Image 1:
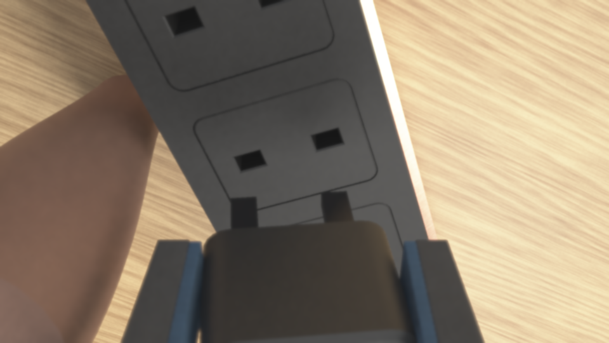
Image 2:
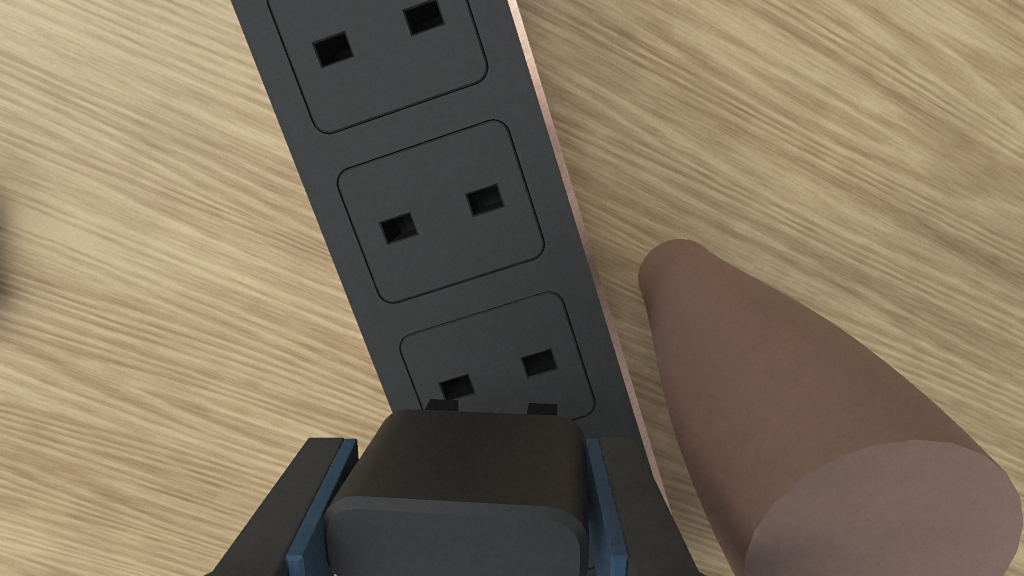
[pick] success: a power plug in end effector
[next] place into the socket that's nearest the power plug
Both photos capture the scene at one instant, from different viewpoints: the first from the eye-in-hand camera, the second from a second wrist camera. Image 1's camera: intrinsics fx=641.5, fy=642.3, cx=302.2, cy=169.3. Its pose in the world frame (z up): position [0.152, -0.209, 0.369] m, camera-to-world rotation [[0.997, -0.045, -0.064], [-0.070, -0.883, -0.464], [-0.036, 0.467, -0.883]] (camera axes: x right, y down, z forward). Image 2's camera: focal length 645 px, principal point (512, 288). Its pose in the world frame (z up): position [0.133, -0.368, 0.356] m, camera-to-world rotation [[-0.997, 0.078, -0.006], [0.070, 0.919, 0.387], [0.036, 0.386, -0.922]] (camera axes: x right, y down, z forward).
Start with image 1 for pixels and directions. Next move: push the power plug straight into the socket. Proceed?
Not yet. Tilt the power plug's rear end 4° left, pivoting on its tip. Turn it 18° counterclockwise, as seen from its rear end. Then push it straight in.

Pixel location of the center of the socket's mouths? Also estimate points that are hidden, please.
(287, 150)

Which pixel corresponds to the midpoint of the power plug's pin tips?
(288, 199)

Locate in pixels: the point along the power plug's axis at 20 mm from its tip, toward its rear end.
(296, 256)

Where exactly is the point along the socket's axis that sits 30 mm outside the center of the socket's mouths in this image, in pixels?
(288, 226)

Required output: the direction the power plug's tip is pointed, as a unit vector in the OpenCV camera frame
[-0.10, -0.59, 0.80]

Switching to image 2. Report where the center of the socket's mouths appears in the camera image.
(498, 376)

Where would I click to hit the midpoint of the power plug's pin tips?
(493, 408)

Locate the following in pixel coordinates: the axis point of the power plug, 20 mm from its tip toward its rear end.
(480, 453)

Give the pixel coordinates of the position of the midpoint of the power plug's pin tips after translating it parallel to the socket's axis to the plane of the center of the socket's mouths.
(497, 376)

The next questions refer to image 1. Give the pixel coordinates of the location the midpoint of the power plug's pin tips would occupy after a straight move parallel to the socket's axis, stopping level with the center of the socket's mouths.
(288, 150)

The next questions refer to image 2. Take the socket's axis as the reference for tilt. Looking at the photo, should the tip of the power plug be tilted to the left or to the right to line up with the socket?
To the left.

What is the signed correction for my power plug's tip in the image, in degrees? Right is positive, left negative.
-4°

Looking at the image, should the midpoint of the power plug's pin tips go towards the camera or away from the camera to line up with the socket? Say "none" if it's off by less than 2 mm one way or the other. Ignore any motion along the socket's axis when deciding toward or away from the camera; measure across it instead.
none

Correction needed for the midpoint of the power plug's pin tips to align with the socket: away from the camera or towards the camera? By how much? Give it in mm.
0 mm
